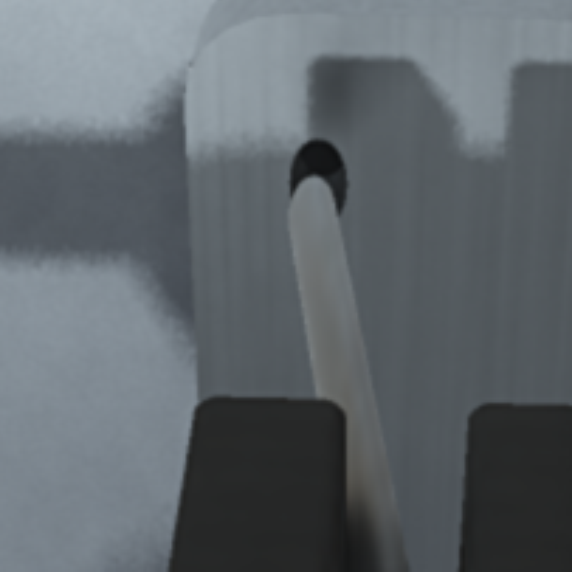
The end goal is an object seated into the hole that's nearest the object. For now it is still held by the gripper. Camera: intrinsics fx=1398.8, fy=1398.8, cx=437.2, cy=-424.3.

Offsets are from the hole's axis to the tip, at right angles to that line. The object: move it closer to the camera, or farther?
Farther
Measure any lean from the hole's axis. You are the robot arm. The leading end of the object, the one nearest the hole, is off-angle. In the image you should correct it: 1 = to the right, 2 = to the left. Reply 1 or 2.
1
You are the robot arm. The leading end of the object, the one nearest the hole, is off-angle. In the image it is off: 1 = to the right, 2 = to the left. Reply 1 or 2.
2
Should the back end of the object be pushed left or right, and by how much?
Left, 14°
